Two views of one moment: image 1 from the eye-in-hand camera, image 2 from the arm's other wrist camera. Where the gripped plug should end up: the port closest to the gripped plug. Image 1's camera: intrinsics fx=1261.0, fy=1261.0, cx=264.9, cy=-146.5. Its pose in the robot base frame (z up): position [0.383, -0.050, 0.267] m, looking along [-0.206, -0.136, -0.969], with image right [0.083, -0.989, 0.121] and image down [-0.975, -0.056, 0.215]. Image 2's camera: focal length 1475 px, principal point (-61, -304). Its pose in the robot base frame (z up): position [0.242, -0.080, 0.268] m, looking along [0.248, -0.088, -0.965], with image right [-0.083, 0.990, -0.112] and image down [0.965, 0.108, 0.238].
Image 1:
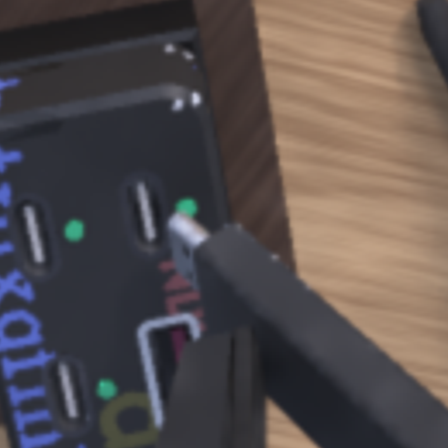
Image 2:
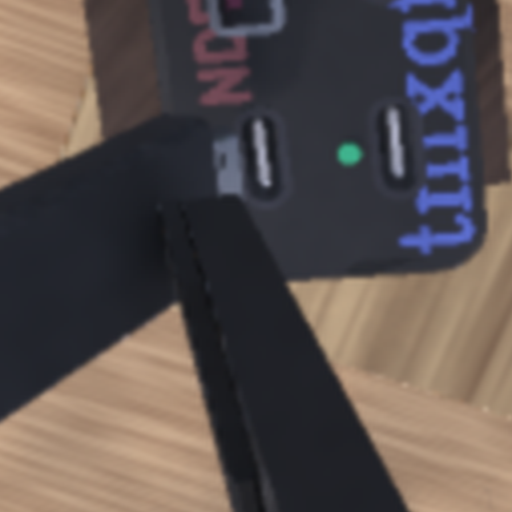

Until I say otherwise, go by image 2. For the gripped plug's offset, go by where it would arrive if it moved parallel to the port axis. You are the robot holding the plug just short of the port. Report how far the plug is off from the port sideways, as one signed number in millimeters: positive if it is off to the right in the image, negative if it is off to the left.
-3.1 mm
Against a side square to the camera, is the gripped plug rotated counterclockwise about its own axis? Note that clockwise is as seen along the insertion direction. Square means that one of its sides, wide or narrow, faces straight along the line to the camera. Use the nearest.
No
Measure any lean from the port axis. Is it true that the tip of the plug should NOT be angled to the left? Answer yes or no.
no
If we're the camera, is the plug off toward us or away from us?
toward us
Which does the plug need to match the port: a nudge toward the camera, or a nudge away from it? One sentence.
It needs a nudge away from the camera.
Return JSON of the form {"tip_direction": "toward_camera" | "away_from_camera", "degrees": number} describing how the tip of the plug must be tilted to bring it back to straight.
{"tip_direction": "toward_camera", "degrees": 18}
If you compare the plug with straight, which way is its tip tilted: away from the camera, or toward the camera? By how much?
Away from the camera, 18 degrees
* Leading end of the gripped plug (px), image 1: (179, 240)
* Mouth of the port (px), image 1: (146, 215)
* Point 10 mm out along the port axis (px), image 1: (149, 264)
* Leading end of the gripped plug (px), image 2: (229, 170)
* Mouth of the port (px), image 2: (262, 158)
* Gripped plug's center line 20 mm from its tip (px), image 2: (112, 236)
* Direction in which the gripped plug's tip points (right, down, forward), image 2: [0.62, -0.01, 0.78]
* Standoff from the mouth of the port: 4.1 mm
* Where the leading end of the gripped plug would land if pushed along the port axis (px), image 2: (226, 146)
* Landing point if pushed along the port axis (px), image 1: (177, 221)
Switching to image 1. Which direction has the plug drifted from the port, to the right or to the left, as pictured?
It has drifted to the right.
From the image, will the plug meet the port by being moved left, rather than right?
Yes
